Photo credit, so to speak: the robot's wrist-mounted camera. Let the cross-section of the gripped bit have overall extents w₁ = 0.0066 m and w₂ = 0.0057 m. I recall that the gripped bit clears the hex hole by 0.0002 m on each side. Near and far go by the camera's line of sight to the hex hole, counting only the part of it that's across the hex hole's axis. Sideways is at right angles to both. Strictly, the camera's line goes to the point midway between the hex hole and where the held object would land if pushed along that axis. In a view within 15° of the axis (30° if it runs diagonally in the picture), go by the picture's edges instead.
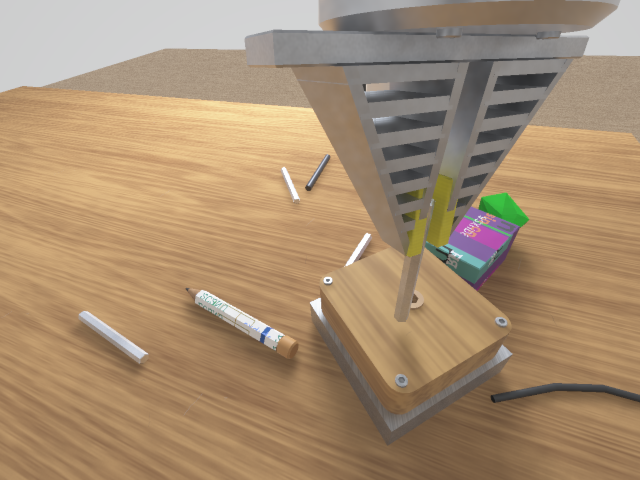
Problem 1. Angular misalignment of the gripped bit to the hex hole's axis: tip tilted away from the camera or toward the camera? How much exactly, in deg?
0.0°
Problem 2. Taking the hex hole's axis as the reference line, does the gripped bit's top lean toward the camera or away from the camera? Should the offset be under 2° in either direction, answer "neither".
neither
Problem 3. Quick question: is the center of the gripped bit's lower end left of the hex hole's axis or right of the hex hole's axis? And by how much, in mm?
left, 2.7 mm
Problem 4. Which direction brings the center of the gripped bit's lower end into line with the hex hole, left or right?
right
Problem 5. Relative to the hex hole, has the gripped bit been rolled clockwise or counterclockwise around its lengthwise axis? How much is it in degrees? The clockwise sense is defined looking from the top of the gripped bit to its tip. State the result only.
0.0°
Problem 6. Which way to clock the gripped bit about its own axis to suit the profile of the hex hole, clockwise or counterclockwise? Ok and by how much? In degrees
0.0°
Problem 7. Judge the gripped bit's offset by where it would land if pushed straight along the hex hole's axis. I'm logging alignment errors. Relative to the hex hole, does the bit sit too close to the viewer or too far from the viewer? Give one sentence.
It sits too close to the viewer.
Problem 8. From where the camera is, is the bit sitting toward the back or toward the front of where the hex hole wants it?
front
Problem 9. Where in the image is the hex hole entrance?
(411, 298)
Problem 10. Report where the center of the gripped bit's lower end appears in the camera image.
(400, 317)
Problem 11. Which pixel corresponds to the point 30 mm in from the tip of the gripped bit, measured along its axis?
(410, 272)
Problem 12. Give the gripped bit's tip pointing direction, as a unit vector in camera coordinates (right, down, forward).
[0.06, 0.75, 0.66]
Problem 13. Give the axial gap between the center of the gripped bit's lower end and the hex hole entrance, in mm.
3.2 mm
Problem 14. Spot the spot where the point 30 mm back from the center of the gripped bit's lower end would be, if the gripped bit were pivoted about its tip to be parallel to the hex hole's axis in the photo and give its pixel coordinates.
(410, 272)
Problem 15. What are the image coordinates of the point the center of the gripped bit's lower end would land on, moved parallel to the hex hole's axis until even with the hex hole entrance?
(400, 321)
